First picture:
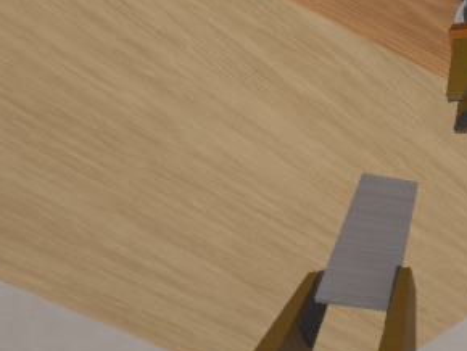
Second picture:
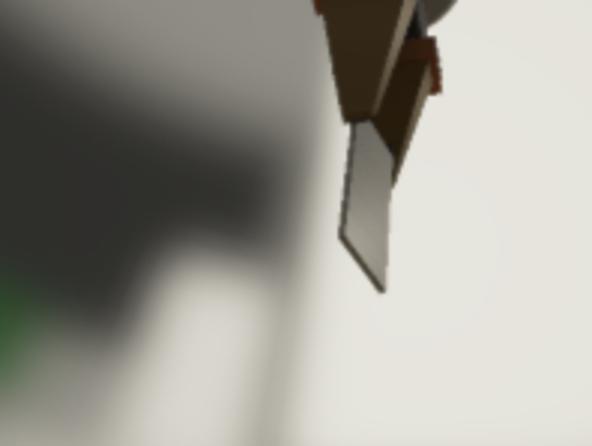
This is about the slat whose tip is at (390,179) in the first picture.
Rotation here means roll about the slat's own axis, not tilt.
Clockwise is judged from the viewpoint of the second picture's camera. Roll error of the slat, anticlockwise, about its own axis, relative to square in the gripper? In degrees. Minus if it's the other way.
16
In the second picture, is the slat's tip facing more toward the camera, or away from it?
Toward
